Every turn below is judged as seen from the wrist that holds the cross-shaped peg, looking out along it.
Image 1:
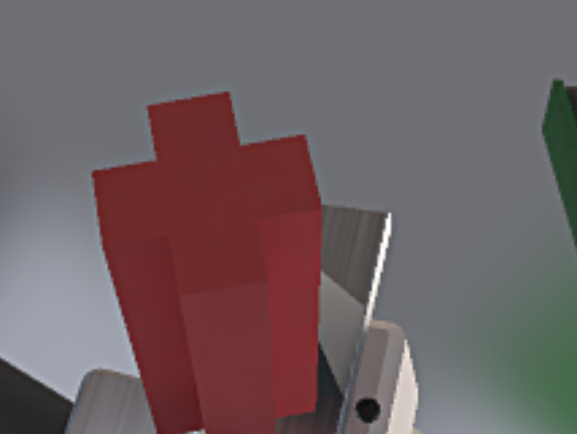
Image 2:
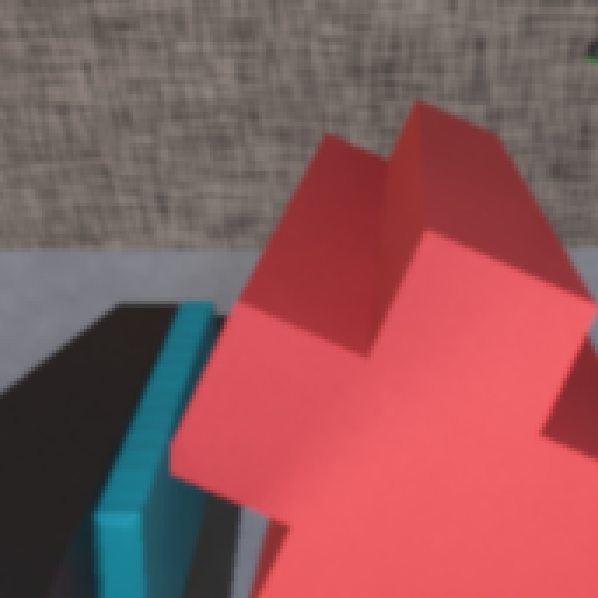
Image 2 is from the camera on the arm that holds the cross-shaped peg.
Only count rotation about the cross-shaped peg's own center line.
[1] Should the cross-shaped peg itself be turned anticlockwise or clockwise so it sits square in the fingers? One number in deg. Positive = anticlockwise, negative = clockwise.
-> 24.1
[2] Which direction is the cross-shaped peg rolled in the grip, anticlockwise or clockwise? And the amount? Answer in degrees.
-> Clockwise, 24.1 deg
